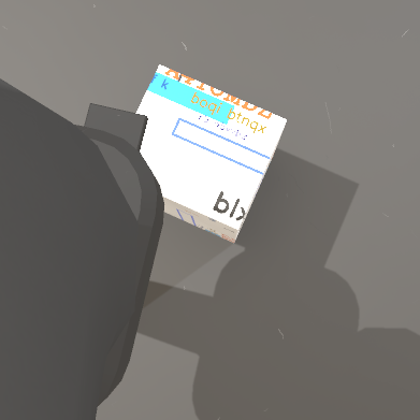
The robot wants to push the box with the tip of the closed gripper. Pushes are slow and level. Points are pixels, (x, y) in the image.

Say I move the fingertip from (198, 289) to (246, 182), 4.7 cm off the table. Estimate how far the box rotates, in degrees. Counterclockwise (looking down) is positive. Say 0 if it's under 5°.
36
